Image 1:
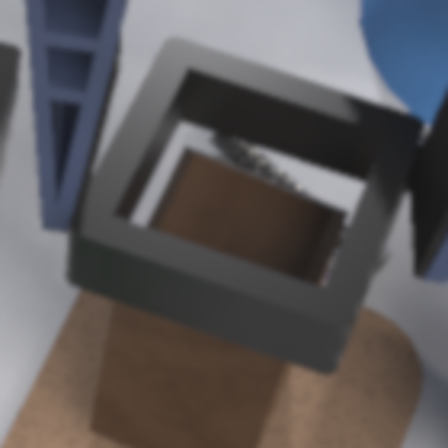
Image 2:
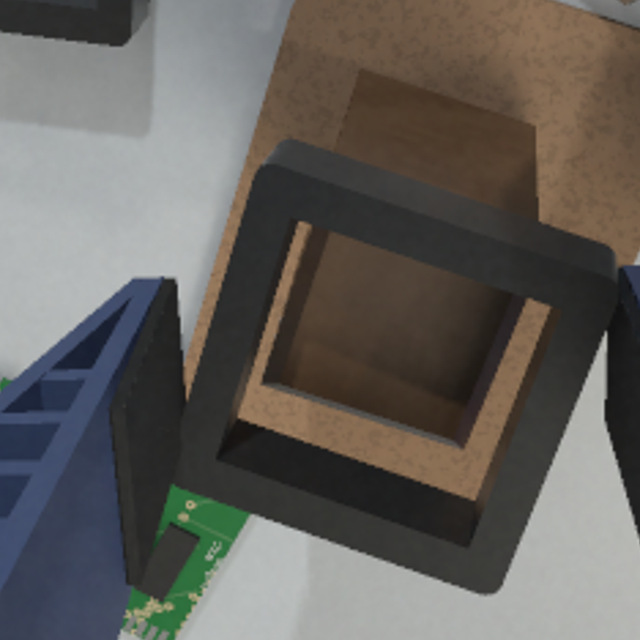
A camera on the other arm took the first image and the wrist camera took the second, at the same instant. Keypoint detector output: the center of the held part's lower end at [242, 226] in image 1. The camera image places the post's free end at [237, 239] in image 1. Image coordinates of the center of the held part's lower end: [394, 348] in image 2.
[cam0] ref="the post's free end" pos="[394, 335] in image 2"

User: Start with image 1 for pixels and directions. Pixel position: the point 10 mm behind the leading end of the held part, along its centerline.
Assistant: [251, 180]

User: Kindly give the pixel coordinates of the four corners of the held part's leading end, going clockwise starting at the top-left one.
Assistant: [161, 88], [414, 173], [333, 380], [60, 283]

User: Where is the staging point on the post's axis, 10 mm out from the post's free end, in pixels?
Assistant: [248, 201]

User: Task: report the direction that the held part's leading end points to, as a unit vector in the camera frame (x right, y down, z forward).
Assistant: [-0.08, 0.64, 0.76]

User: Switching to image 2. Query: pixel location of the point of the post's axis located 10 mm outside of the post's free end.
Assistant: [387, 378]

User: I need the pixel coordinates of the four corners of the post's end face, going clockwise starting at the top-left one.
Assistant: [332, 224], [517, 284], [452, 440], [278, 384]

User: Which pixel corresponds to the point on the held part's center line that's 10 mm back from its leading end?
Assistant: [383, 382]

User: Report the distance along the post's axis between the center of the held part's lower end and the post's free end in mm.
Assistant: 3.3 mm

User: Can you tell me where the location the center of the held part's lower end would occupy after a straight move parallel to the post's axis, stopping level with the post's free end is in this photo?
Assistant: [396, 335]

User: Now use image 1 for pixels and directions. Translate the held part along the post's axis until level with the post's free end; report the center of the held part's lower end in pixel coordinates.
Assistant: [239, 239]

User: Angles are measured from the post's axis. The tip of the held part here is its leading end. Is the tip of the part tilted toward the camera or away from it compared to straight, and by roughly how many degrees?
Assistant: Toward the camera, 6°

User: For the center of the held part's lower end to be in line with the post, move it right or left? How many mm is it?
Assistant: left, 0.2 mm

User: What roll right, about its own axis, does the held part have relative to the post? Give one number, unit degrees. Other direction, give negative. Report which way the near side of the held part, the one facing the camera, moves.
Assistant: 1

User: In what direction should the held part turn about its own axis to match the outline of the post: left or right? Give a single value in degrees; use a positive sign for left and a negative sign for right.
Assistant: 1

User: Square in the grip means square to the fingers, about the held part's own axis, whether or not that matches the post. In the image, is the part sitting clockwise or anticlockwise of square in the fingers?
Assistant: clockwise

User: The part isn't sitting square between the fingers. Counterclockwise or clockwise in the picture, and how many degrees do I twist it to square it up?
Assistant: Counterclockwise, 19°
